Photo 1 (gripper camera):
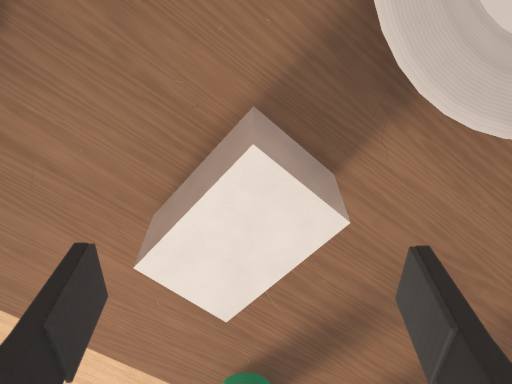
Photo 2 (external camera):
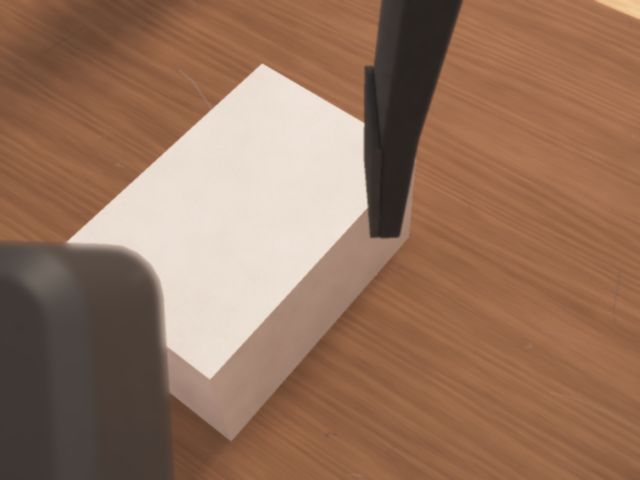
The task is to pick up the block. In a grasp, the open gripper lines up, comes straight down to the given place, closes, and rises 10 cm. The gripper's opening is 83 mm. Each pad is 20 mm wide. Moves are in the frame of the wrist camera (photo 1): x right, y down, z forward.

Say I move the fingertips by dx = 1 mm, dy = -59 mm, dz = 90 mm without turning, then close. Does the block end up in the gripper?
No.

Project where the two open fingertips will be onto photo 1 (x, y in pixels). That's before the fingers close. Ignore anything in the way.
[172, 117] and [338, 119]

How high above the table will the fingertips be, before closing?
15 mm

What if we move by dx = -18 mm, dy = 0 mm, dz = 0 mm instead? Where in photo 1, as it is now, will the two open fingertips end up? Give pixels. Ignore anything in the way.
[36, 270] and [335, 273]

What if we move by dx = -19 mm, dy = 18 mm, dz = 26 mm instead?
[77, 307] and [319, 309]
